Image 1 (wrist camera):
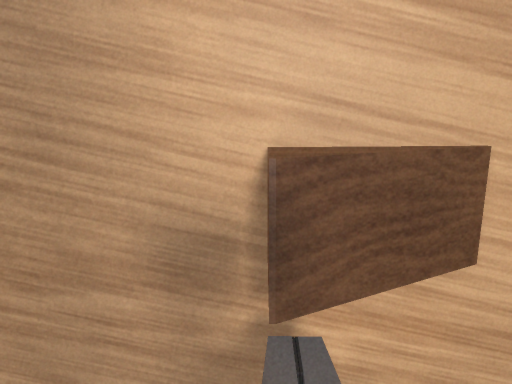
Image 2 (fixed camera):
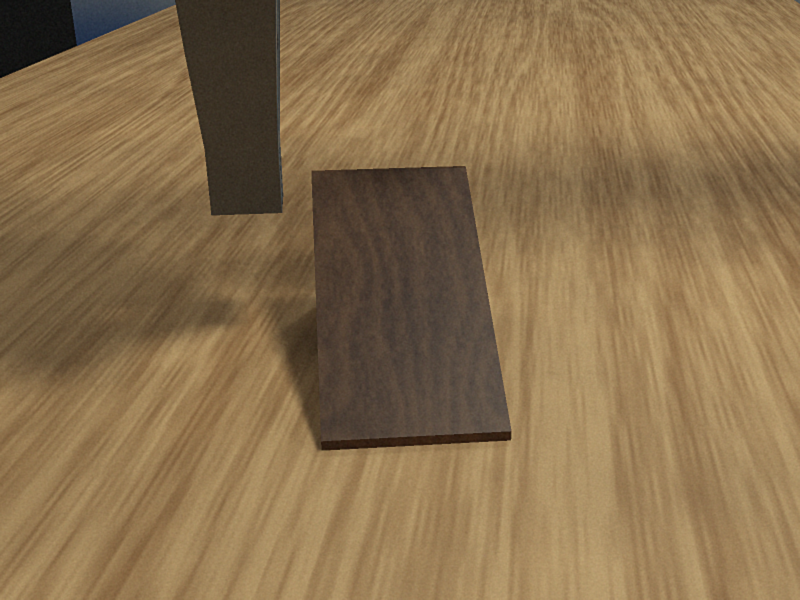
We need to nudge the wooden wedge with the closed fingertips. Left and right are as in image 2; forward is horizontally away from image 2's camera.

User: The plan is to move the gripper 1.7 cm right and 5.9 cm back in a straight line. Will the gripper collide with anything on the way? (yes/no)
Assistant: no
